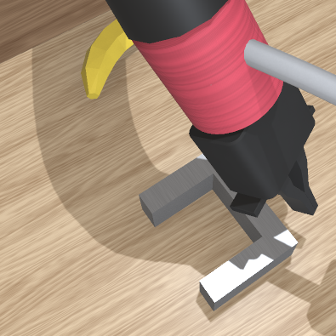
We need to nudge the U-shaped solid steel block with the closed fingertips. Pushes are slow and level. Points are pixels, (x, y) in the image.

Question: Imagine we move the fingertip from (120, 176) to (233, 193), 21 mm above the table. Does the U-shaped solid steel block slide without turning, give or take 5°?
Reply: No
